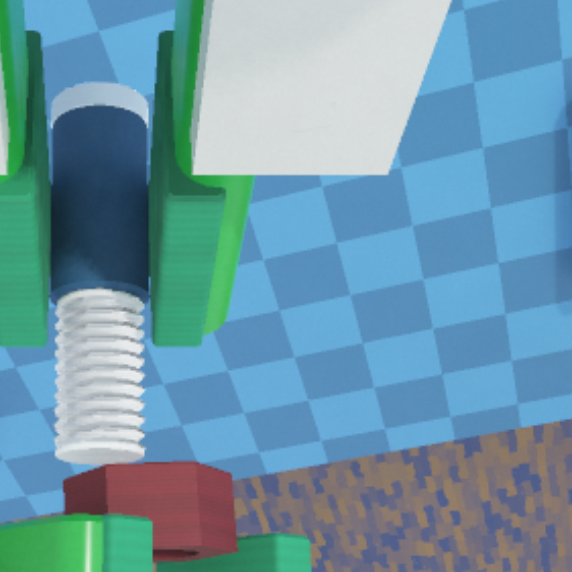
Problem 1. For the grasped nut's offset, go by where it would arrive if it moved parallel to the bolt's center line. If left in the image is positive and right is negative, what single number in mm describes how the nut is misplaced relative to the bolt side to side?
-6 mm
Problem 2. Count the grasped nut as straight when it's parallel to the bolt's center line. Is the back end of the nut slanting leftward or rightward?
It slants rightward.
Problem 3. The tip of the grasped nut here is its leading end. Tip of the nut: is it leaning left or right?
Left.
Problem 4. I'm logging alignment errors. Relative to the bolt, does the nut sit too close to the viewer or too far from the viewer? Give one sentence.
It sits too far from the viewer.
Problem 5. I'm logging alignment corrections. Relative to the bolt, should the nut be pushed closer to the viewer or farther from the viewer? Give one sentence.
It should be pushed closer to the viewer.
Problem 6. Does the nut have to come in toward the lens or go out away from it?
in
